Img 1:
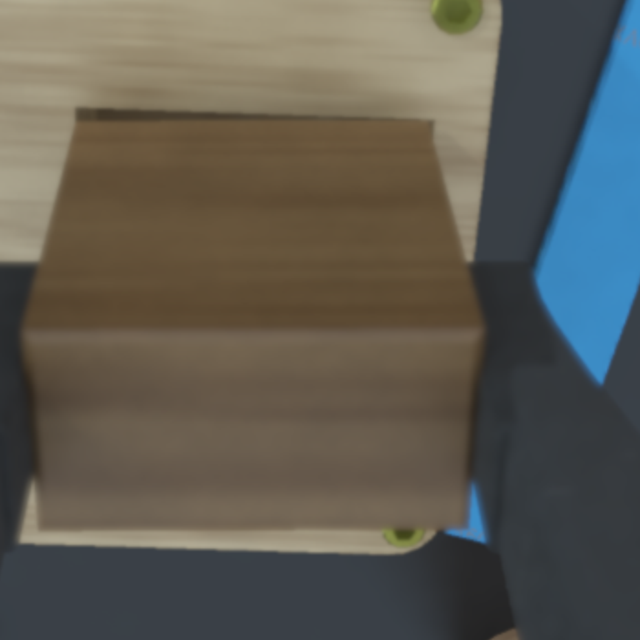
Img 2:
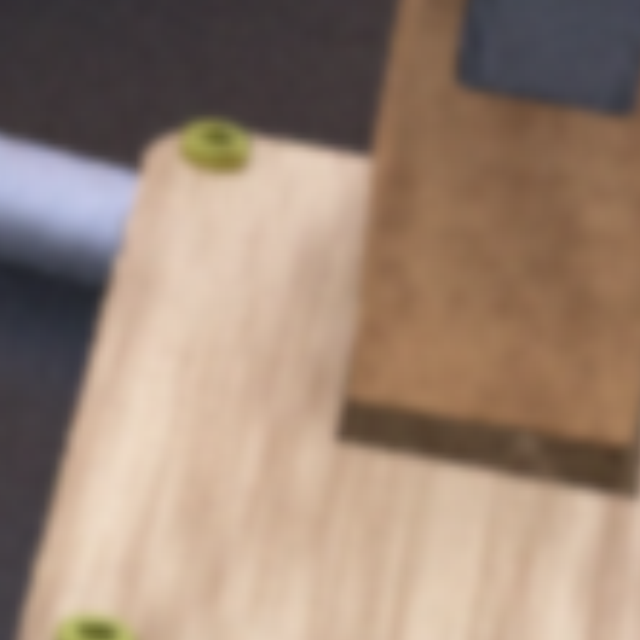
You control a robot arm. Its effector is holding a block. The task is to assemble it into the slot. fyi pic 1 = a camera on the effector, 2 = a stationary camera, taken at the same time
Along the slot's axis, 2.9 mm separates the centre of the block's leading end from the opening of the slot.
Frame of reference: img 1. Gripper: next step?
Roll the block 2 degrees clockwise, as seen from its back end. Move the block 1.4 mm further from the camera. Then push it straight in.
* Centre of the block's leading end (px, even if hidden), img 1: (252, 203)
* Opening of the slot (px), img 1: (251, 204)
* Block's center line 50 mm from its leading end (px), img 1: (253, 420)
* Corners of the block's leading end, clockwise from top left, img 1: (84, 125), (419, 124), (411, 277), (92, 278)
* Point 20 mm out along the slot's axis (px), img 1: (251, 277)
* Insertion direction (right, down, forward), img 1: [0.00, -0.49, 0.87]
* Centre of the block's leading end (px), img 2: (495, 307)
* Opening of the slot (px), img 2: (506, 343)
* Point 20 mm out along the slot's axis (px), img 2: (551, 118)
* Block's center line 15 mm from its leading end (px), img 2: (528, 138)
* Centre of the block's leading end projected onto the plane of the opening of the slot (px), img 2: (489, 340)
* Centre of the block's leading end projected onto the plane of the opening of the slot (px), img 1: (252, 193)
